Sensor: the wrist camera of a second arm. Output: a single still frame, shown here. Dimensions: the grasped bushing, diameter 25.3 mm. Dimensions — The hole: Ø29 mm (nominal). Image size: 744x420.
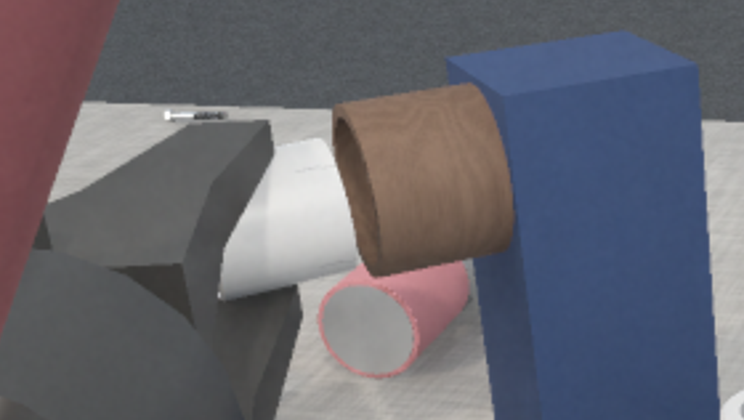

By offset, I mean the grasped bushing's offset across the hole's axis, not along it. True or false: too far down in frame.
True
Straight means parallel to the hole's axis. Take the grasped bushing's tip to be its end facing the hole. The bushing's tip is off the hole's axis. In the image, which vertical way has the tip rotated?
Up
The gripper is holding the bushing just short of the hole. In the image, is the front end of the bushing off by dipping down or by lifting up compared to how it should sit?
up
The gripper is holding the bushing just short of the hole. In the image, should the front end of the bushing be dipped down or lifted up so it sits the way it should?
down
